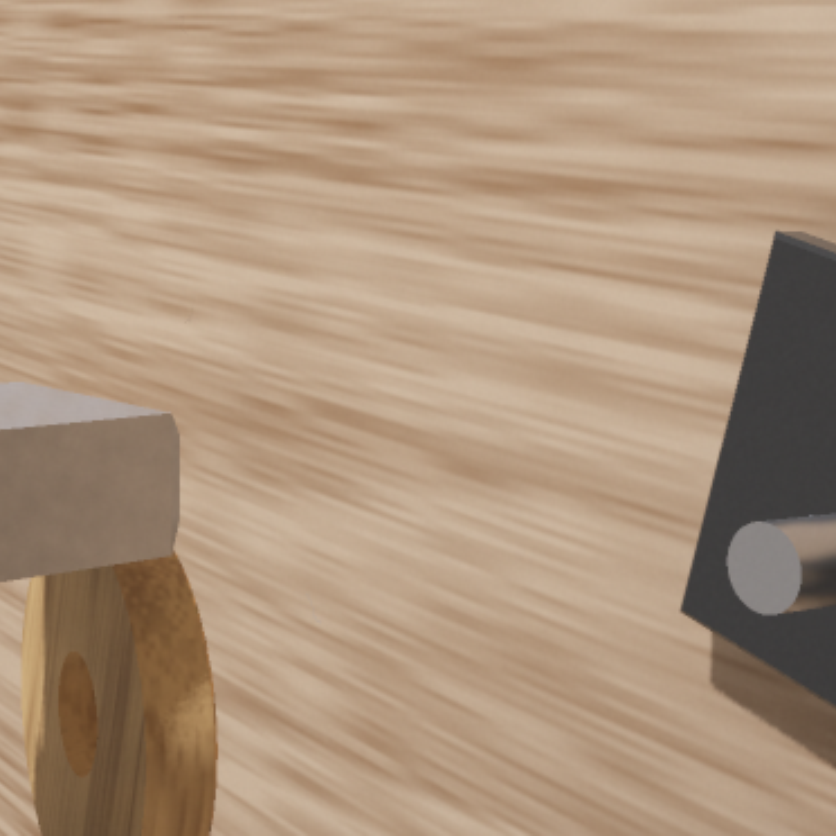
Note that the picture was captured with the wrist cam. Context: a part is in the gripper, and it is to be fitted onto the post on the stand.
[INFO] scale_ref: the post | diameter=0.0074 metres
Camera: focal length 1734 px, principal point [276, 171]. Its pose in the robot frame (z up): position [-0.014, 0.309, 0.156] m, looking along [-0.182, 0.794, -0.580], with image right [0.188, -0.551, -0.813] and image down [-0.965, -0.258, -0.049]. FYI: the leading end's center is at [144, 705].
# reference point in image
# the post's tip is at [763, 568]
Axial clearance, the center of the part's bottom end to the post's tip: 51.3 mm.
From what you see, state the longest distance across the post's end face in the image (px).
95 px
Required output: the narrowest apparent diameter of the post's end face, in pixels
72 px
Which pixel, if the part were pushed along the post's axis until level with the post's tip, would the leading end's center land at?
[660, 627]
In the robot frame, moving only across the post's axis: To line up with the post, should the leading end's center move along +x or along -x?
+x
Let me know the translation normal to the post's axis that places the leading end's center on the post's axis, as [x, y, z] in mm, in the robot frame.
[9.5, -8.5, 0.0]
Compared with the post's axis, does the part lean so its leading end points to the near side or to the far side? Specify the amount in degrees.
near side, 10°
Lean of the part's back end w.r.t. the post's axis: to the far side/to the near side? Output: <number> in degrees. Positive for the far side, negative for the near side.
+10
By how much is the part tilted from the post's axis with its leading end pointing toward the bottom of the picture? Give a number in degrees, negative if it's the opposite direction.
+1
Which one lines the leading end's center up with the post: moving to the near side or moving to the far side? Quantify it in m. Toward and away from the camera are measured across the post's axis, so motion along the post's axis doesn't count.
near side, 0.0122 m
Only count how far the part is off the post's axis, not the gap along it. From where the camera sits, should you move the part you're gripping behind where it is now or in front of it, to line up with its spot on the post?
In front
